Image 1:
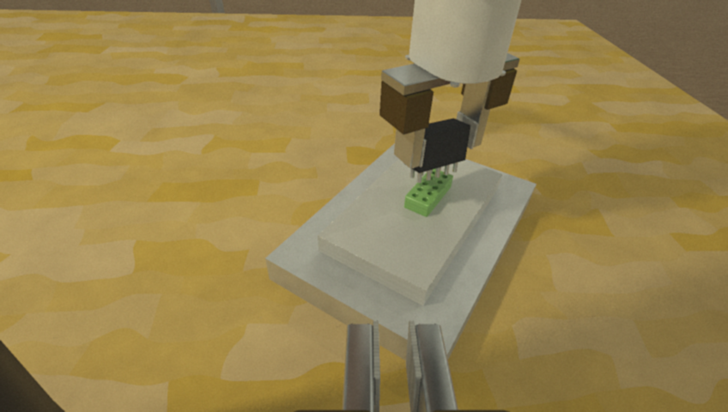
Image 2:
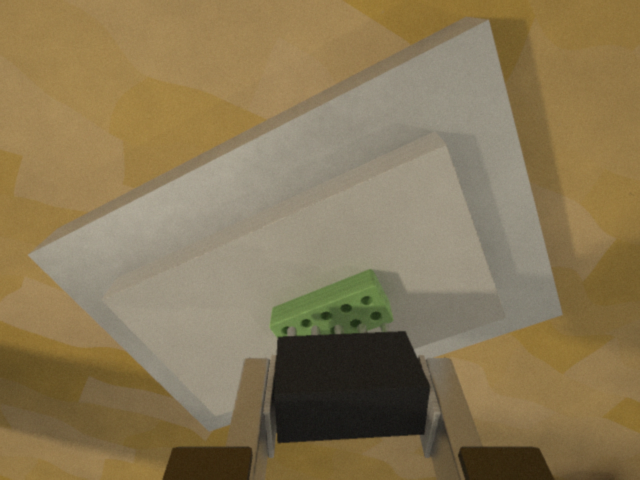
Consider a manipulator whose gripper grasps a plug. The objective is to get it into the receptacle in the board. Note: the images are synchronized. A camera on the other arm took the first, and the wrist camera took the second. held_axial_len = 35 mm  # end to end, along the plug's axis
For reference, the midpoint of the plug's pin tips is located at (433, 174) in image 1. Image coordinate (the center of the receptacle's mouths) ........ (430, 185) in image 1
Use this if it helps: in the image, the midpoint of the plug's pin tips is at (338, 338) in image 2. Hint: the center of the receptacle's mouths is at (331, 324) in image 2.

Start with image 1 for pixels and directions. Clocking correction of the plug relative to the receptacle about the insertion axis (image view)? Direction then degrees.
CCW 26 deg

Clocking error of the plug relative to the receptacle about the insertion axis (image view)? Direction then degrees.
CW 26 deg

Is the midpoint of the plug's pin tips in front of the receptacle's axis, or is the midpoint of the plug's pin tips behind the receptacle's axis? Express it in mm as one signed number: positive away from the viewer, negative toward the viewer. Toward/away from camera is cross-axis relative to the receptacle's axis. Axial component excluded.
2.4

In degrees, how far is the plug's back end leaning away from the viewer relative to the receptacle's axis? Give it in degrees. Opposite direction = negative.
9

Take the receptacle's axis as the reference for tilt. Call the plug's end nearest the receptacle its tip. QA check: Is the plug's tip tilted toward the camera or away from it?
The tip is tilted 9° toward the camera.
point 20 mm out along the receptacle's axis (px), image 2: (332, 366)
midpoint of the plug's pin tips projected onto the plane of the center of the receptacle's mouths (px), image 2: (337, 322)
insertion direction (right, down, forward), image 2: [0.00, -0.51, 0.86]
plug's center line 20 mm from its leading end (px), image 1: (436, 148)
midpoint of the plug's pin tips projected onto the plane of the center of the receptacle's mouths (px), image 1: (431, 183)
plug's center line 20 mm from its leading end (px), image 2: (345, 377)

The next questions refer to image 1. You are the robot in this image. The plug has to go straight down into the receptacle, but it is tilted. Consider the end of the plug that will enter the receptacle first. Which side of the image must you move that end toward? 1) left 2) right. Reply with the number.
1

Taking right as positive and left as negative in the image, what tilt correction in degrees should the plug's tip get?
-4°
